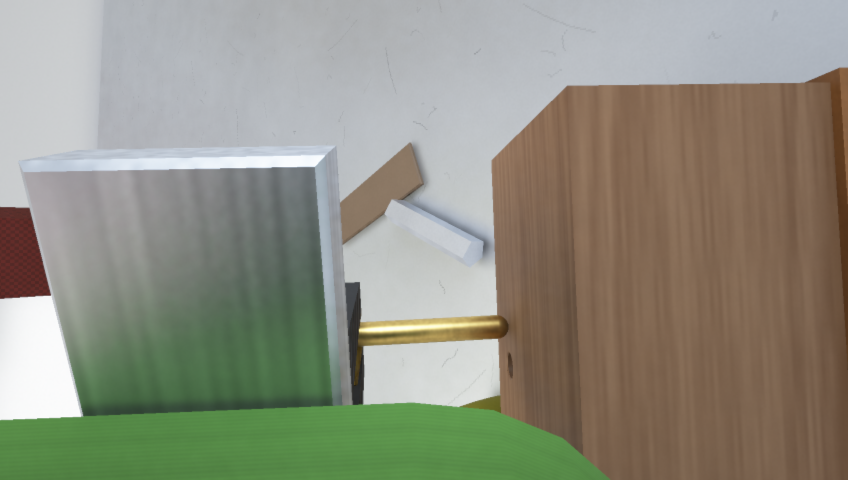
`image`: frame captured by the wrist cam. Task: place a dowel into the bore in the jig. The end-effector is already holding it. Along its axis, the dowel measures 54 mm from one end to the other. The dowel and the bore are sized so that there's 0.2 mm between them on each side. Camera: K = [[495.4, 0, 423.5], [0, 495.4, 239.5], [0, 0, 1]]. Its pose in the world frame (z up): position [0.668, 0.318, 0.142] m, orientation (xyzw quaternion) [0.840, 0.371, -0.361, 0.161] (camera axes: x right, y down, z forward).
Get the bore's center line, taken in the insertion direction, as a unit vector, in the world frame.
[0.41, 0.49, -0.77]
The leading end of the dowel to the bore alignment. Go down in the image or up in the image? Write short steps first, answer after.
Tip at [508, 326], bore at [509, 365]
Gap along the axis ≈ 0.2 mm
Pushed straight in, it lands at [508, 326]
Its miss has a component of 39.4 px up in the image
Scale that way ≈ 4.59 px/mm
Offset = 39.4 / 4.59 = 8.6 mm
=> down
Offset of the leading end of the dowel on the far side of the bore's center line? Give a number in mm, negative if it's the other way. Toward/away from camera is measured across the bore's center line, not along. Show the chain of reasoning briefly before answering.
Tip at [508, 326], bore at [509, 365]
Gap along the axis ≈ 0.2 mm
Pushed straight in, it lands at [508, 326]
Its miss has a component of 2.4 px closer to the camera
Scale that way ≈ 1.0 px/mm
Offset = 2.4 / 1.0 = 2.4 mm
=> -2.4
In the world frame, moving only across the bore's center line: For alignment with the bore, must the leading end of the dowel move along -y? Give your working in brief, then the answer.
Move down in the image ≈ 8.6 mm, along [0.85, -0.52, 0.12]
Move farther from the camera ≈ 2.4 mm, along [-0.34, -0.70, -0.63]
y: 8.6 × -0.52 + 2.4 × -0.7 = -6.2 mm
=> yes
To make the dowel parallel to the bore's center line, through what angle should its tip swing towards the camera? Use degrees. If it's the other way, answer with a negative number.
-1
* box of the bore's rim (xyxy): [506, 352, 512, 378]
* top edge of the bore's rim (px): [508, 352]
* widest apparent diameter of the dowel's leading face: 11 px
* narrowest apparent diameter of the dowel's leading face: 2 px
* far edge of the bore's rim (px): [506, 365]
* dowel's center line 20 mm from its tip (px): [418, 331]
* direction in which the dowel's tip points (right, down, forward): [1.00, -0.04, 0.05]
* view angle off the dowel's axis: 78 degrees
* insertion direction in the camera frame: [1.00, -0.03, 0.06]
